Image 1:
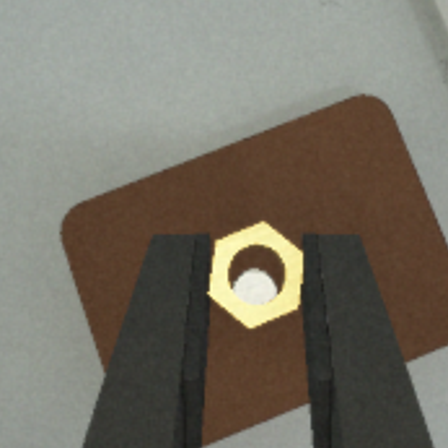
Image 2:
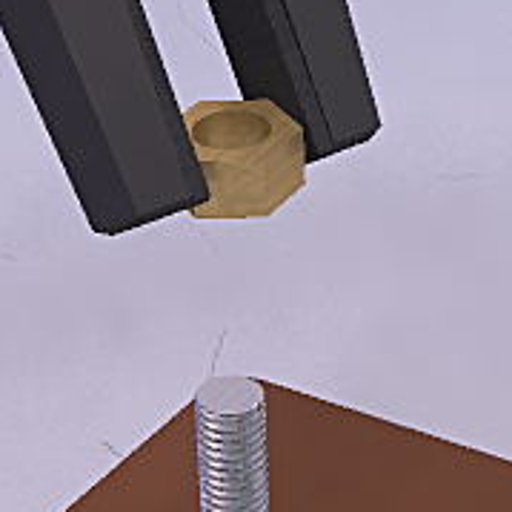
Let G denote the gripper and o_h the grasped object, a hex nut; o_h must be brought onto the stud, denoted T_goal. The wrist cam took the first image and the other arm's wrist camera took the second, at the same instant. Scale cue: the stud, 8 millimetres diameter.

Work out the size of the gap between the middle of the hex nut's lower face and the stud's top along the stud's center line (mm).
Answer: 26.9
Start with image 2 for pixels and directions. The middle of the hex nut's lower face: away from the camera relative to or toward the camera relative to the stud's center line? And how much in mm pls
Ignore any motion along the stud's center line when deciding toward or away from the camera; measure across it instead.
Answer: 2.6 mm toward
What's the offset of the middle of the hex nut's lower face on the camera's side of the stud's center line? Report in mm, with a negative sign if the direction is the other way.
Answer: 2.6
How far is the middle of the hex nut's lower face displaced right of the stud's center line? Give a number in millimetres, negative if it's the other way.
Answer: 1.6
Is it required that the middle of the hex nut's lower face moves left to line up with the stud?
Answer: Yes
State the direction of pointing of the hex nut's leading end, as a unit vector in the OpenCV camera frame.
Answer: [0.04, 0.88, 0.47]
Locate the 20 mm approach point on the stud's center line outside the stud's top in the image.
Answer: (221, 234)
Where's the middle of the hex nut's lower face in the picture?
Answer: (234, 187)
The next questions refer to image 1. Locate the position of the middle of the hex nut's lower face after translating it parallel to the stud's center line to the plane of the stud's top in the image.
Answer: (254, 275)
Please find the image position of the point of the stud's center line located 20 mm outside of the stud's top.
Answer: (254, 296)
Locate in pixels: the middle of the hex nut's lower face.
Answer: (255, 275)
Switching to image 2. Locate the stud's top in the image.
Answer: (229, 393)
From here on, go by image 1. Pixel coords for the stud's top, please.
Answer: (254, 293)
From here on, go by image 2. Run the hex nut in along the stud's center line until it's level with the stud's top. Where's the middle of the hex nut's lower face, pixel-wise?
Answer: (244, 405)
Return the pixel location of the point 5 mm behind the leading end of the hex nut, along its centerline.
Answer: (232, 145)
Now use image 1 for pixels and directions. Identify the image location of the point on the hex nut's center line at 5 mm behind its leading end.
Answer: (256, 274)
